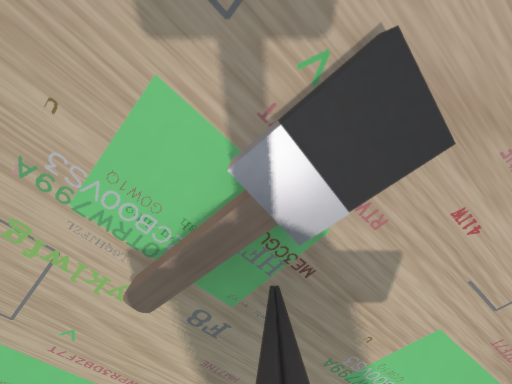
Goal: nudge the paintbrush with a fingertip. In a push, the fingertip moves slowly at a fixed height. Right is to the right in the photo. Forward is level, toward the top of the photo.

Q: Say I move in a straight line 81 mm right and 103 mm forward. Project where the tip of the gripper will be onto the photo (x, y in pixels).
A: (509, 85)

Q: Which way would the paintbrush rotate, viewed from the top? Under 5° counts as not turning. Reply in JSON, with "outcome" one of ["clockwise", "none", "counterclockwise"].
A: {"outcome": "none"}
